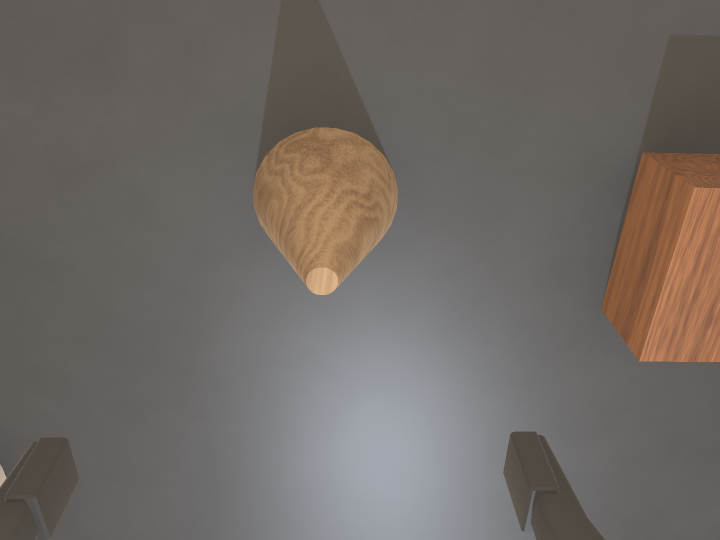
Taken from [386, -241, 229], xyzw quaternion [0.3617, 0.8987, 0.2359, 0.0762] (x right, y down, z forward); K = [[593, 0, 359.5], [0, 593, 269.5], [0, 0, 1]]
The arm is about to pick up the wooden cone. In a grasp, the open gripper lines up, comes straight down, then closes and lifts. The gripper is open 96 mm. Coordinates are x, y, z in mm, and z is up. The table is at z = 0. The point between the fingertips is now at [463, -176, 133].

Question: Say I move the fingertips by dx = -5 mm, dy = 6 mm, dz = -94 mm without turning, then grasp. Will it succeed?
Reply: Yes

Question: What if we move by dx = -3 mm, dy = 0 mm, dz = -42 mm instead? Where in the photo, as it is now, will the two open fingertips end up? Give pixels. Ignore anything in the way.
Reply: [137, 338] and [476, 336]

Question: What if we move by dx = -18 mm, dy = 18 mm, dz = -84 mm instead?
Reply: [243, 273] and [517, 272]

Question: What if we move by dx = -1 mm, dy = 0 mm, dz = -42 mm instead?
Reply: [135, 342] and [473, 340]
